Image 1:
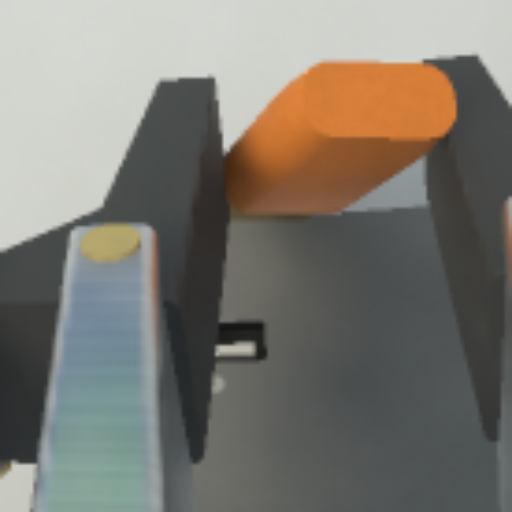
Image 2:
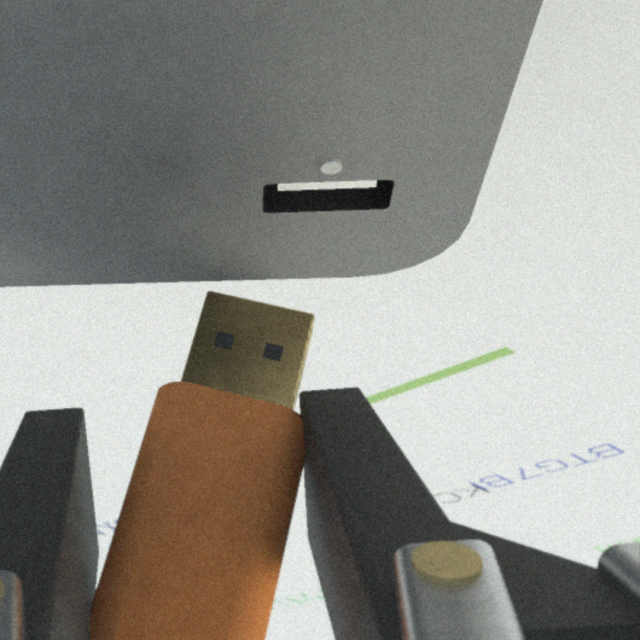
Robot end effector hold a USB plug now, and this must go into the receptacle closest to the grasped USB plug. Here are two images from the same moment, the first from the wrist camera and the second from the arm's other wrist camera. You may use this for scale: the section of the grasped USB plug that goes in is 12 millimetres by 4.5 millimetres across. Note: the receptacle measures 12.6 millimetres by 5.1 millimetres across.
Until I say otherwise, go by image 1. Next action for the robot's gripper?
Swing the USB plug's tail end 16 degrees left, pivoting on its tip. Shift the USB plug 5.7 mm left and 17.3 mm down in the image. Then slide it straight in.
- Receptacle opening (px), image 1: [214, 342]
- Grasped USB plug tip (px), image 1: [259, 203]
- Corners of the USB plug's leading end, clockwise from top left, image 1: [212, 185], [304, 187], [306, 221], [213, 220]
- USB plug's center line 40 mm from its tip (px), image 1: [375, 104]
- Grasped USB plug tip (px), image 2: [260, 310]
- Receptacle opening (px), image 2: [327, 196]
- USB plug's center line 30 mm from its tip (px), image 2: [189, 576]
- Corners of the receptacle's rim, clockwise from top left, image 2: [263, 184], [395, 179], [388, 209], [262, 213]
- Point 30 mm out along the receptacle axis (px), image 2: [359, 493]
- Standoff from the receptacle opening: 3.3 mm
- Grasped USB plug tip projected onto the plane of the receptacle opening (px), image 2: [258, 284]
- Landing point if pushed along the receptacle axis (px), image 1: [260, 209]
